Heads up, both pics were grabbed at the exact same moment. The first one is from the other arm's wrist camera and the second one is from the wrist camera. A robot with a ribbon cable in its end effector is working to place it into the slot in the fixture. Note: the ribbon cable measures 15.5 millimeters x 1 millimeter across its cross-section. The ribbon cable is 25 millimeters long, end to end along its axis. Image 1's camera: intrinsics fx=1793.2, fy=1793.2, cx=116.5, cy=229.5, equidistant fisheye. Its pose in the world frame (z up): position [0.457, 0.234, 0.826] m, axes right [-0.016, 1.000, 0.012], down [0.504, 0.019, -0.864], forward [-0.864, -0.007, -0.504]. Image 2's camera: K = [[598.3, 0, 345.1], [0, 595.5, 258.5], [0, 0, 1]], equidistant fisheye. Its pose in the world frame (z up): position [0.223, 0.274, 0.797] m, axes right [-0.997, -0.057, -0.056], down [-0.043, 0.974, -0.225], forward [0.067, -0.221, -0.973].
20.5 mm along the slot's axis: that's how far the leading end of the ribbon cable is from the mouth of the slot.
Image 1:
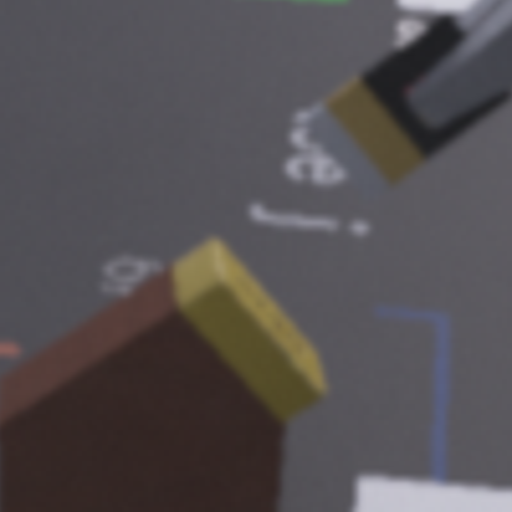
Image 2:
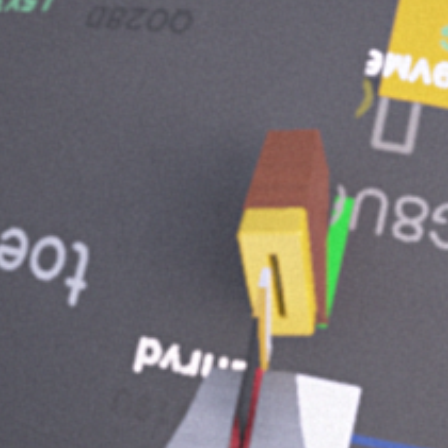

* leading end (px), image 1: (334, 162)
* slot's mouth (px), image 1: (272, 317)
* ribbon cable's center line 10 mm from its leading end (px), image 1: (392, 119)
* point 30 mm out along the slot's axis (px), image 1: (448, 202)
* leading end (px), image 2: (266, 310)
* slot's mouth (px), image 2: (277, 288)
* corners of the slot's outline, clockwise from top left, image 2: (267, 254), (276, 254), (286, 318), (278, 318)
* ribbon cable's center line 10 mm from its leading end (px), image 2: (258, 358)
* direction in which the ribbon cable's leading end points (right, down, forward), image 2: [0.02, -0.59, 0.80]
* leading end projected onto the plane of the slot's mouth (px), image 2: (282, 228)
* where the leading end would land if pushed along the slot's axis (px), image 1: (214, 243)
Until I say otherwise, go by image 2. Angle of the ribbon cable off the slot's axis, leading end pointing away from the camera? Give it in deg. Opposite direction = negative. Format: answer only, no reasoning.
3
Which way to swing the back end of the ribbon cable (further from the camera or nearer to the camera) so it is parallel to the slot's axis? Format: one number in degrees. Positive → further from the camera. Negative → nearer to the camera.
3
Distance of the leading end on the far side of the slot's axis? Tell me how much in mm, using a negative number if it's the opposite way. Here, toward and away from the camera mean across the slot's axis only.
-14
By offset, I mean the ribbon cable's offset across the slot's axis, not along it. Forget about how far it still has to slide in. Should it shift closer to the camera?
No
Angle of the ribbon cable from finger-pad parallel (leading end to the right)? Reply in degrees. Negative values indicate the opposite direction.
0
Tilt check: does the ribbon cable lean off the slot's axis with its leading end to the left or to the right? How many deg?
0°
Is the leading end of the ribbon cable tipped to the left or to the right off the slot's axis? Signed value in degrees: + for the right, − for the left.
0
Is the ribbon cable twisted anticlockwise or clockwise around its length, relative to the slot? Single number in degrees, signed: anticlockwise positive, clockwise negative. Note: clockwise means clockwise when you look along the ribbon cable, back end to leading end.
-7
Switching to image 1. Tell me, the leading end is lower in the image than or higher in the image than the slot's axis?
higher
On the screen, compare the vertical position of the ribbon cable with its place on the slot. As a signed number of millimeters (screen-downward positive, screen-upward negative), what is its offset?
-13 mm
